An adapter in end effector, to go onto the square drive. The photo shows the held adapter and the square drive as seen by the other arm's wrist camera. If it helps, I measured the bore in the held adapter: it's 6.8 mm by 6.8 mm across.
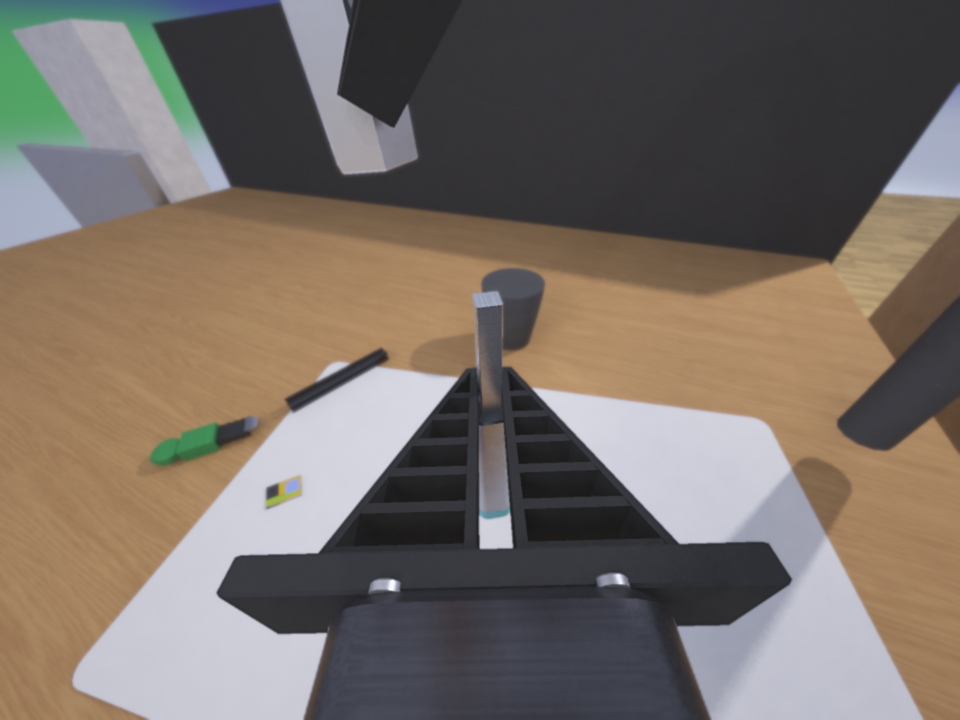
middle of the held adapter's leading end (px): (377, 162)
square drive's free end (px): (487, 299)
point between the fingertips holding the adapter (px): (357, 109)
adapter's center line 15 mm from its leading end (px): (344, 42)
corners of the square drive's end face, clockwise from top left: (471, 294), (497, 291), (503, 304), (475, 307)
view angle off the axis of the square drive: 59°
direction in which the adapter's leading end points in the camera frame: [0.09, 0.72, 0.69]
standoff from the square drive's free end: 29.3 mm
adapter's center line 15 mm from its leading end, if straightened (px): (351, 42)
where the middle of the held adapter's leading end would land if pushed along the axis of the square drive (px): (408, 307)

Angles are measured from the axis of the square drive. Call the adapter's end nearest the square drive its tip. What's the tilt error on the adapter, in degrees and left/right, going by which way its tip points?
3° right

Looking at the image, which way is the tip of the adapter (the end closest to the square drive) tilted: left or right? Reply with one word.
right

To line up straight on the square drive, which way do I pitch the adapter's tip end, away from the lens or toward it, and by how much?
Toward the lens, 2°

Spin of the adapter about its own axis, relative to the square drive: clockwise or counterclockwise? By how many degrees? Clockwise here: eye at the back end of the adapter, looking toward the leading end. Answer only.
counterclockwise, 15°
